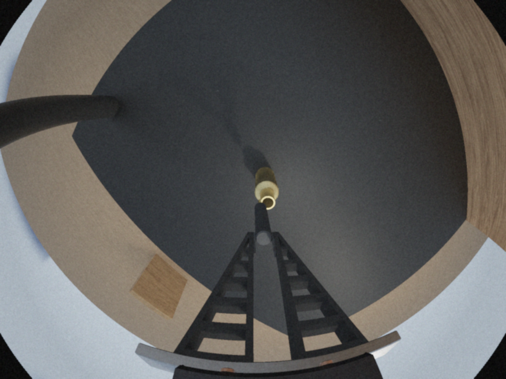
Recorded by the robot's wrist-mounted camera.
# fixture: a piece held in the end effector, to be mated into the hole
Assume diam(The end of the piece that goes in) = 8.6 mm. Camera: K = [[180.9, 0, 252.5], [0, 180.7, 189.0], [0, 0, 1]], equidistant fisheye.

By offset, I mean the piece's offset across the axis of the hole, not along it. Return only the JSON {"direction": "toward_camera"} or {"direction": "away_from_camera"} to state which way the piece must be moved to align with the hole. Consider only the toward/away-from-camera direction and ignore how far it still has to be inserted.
{"direction": "away_from_camera"}
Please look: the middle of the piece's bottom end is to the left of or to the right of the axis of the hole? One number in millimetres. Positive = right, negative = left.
-10.6
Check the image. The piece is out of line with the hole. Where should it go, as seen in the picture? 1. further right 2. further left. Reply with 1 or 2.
1
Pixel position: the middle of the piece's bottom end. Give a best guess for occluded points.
[259, 199]
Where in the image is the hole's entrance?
[267, 202]
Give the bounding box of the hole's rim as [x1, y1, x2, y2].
[262, 197, 273, 208]
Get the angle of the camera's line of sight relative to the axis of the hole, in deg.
25°
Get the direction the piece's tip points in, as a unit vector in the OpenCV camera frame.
[0.00, -0.26, 0.96]
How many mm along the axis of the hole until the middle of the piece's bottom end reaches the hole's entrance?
Hard to tell from this far: about 0 to 21 mm. A closer look would settle it.
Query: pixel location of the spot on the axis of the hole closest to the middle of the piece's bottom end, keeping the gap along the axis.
[267, 203]
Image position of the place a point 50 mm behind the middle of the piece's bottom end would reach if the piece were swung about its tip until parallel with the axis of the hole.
[259, 219]
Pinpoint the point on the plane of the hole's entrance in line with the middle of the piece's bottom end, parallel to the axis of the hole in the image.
[259, 199]
